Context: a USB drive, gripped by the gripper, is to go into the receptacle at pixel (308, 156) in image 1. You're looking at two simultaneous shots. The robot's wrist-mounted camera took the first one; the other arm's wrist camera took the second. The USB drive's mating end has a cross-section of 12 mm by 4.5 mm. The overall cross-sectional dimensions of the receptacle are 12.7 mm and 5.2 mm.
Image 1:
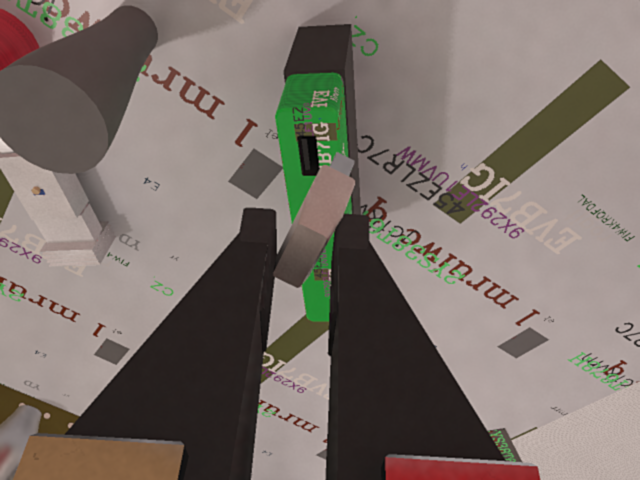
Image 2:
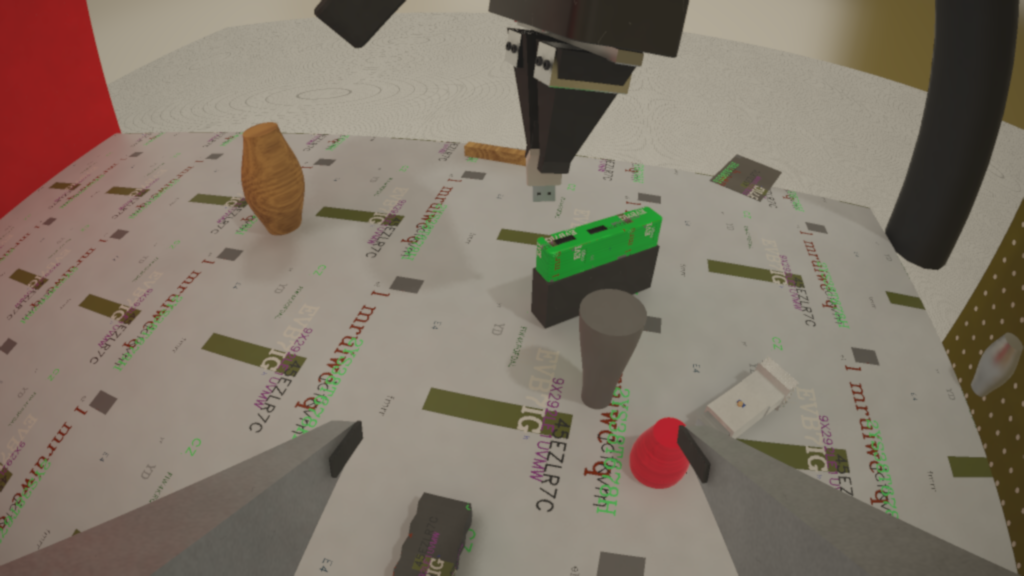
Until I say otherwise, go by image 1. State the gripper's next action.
Swing the USB drive's rear end 8.7 degrees right and 5.3 degrees farther from the camera, pivoting on its tip. Twist it 27.5 degrees counterclockwise, as seen from its rear end. Move the USB drive 7.1 mm left and 11.0 mm farther from the camera. Then slide it straight in.
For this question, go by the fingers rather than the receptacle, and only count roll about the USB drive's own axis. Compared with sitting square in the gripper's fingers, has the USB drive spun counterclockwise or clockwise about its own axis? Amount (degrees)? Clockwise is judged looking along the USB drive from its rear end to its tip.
20.0 degrees clockwise
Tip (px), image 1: x=335, y=177
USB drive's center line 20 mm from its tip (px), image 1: x=313, y=225
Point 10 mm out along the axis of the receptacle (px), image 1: x=304, y=177
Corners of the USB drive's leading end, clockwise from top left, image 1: x=336, y=151, x=355, y=160, x=333, y=201, x=315, y=193
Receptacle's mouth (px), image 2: x=564, y=239
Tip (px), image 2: x=543, y=199
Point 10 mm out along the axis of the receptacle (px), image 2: x=566, y=224
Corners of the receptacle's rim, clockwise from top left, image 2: x=552, y=240, x=571, y=234, x=577, y=239, x=557, y=245
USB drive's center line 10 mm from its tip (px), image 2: x=543, y=184
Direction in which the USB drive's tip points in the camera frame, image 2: [0.04, 0.65, 0.76]
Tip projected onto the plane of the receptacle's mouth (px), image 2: x=542, y=235
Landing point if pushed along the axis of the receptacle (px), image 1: x=341, y=124
